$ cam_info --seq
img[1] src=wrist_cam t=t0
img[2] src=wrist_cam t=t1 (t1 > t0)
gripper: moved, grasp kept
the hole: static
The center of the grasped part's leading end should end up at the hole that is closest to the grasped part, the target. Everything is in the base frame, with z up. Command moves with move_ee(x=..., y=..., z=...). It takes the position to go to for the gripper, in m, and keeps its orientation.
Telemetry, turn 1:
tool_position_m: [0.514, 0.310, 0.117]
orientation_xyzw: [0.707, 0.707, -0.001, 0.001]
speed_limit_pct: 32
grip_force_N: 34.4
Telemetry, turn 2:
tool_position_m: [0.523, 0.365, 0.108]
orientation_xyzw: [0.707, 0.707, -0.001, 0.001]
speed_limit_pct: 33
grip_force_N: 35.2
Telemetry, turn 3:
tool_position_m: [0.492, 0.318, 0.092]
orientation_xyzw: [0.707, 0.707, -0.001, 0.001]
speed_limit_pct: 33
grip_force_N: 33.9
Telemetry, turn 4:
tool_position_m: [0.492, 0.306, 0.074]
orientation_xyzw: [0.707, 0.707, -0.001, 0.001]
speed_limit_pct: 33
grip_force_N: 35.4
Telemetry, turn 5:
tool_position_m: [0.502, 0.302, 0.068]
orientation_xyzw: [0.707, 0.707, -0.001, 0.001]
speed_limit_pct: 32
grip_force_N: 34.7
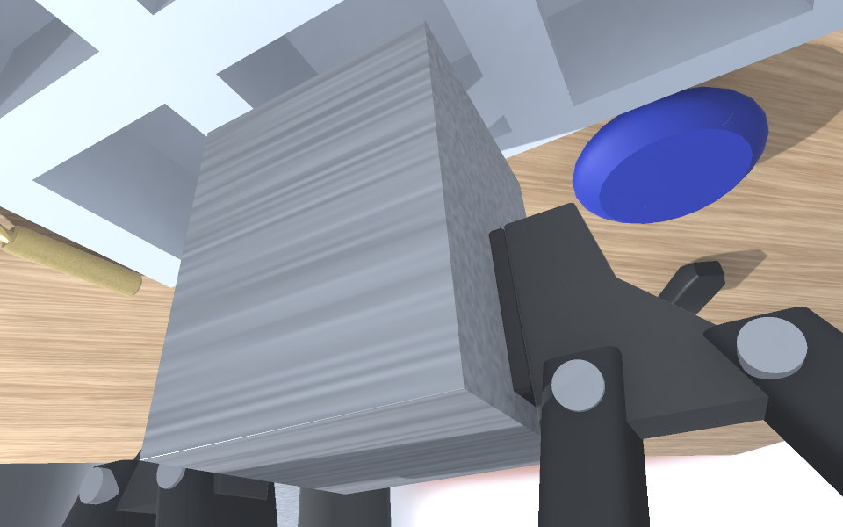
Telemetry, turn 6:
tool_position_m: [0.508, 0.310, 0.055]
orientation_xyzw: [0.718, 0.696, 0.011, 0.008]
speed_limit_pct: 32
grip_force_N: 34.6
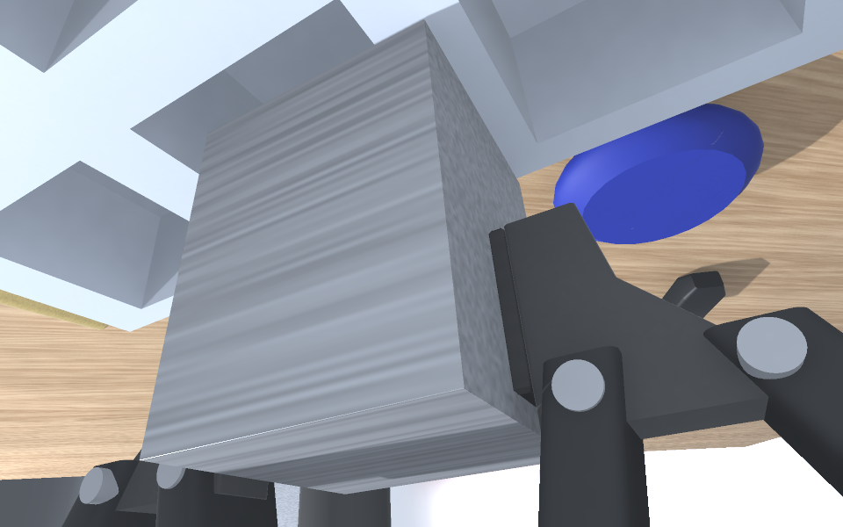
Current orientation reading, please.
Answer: [0.718, 0.696, 0.011, 0.008]
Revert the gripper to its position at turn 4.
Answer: move_ee(x=0.492, y=0.306, z=0.074)
